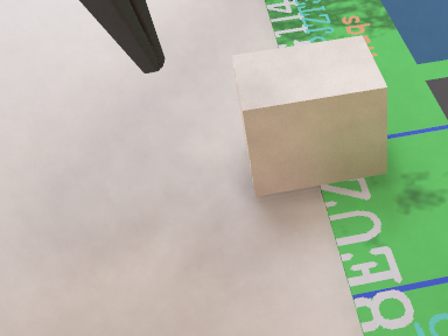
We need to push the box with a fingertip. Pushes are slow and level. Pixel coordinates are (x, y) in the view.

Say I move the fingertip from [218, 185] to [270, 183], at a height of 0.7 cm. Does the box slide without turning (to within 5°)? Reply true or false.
false
